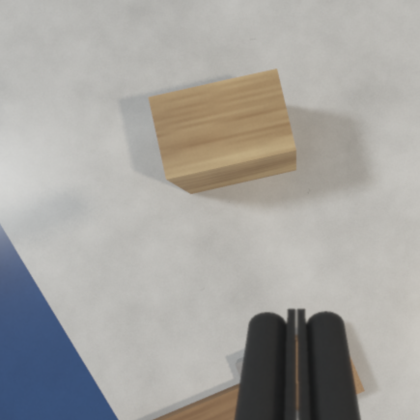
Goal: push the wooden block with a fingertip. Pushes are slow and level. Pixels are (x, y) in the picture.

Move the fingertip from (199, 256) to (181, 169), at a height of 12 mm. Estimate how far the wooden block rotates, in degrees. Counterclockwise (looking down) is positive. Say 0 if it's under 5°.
-18
